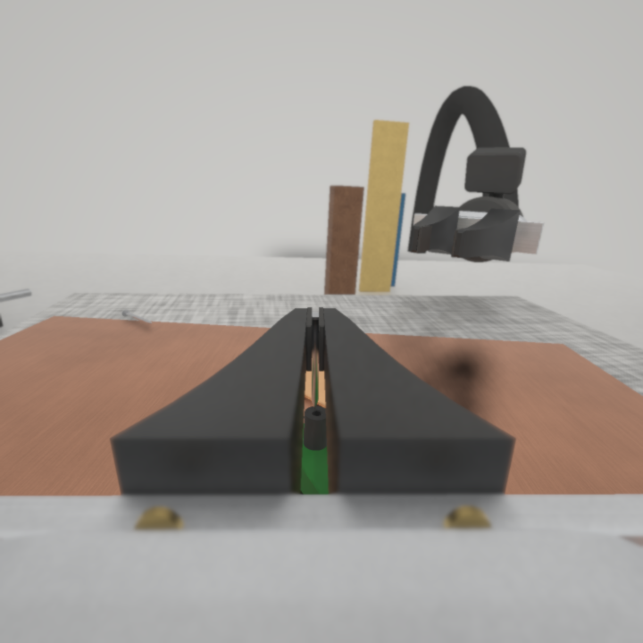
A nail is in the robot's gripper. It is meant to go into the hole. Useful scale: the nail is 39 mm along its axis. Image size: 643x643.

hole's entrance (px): [316, 412]
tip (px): [314, 409]
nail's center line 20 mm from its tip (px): [315, 362]
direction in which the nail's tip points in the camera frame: [-0.01, 0.95, 0.31]
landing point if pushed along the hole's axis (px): [314, 413]
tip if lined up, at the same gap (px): [317, 407]
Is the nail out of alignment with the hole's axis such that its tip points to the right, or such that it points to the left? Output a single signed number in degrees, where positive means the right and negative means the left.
2
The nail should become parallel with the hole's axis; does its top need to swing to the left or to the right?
right
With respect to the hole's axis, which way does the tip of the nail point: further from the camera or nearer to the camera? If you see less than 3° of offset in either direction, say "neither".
neither
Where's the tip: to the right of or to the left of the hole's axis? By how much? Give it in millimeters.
1 mm left
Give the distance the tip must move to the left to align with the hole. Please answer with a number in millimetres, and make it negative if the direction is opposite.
-1
